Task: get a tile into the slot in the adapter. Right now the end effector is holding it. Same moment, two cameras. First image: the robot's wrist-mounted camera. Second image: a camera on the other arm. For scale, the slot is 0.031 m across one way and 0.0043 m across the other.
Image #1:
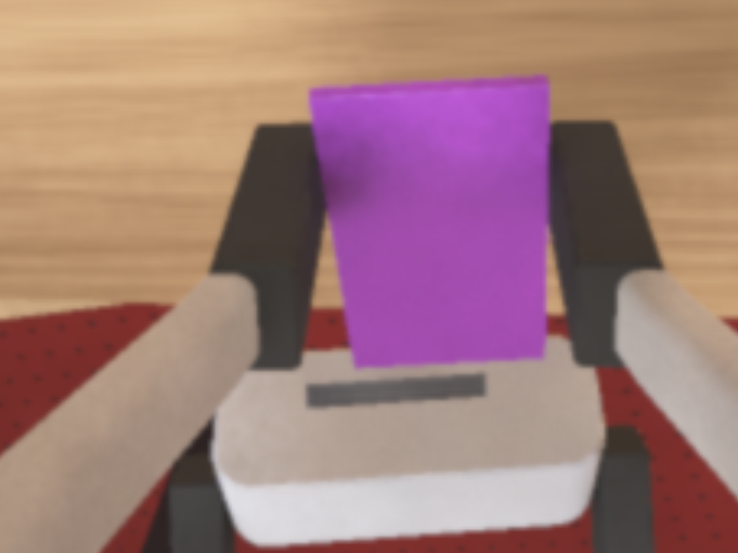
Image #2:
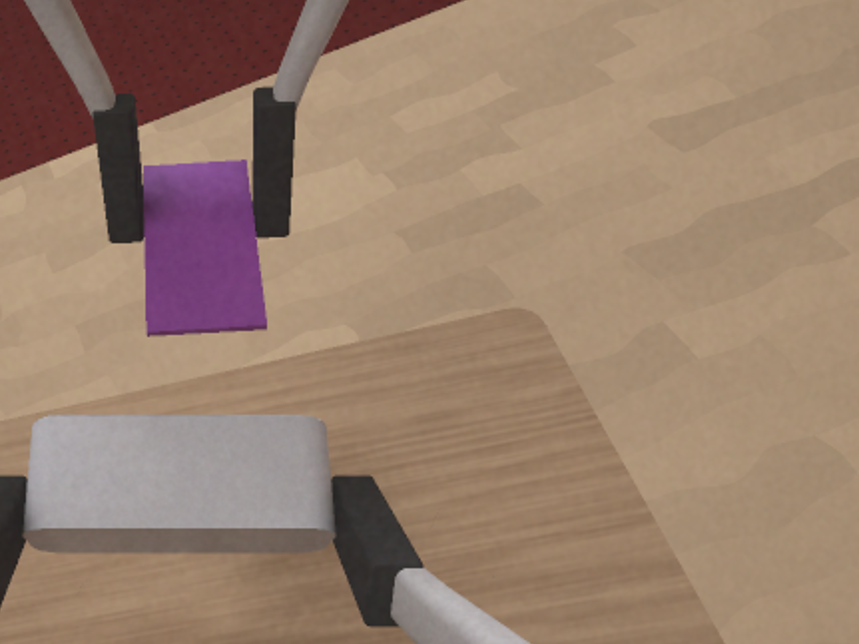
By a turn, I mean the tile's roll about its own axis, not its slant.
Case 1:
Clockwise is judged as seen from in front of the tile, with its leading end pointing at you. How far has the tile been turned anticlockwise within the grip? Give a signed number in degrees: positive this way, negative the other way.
-1
